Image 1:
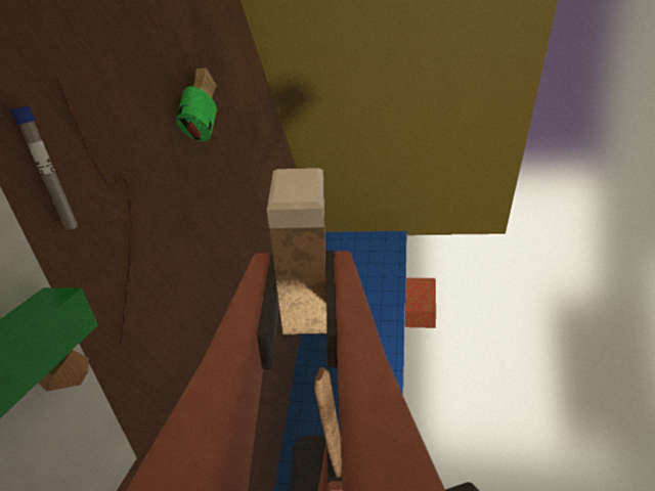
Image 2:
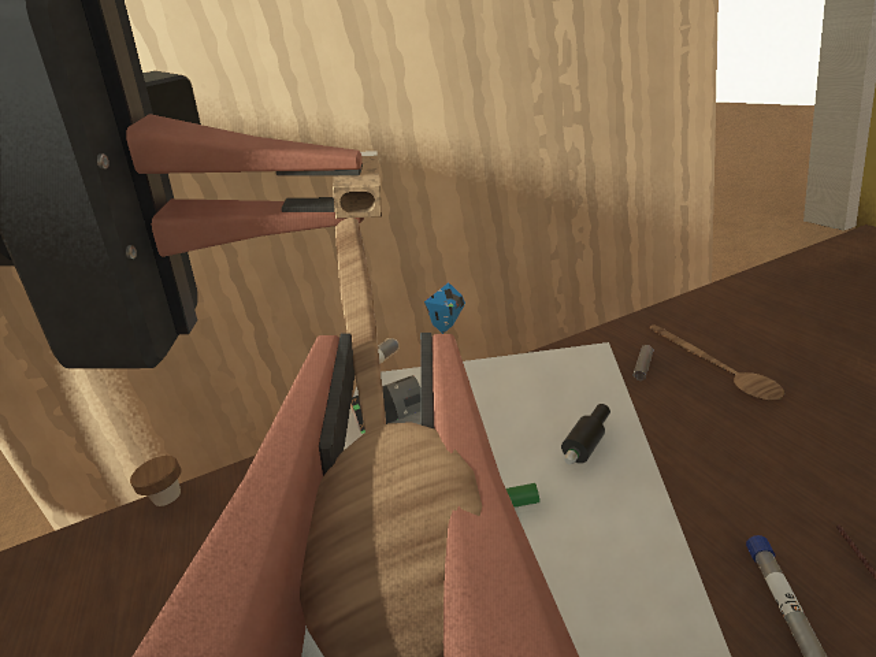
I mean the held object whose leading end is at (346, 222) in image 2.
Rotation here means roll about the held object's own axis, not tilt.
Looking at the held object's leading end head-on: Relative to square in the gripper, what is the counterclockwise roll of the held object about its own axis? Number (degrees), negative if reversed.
-22
